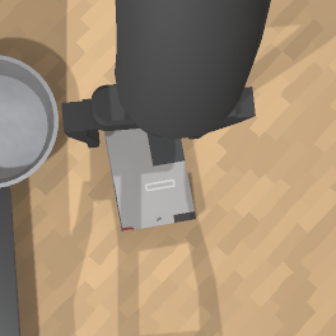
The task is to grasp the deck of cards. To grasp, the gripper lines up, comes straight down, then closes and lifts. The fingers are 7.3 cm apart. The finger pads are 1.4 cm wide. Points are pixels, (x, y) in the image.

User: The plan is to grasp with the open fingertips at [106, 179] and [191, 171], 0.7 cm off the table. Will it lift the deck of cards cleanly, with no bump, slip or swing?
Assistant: Yes.
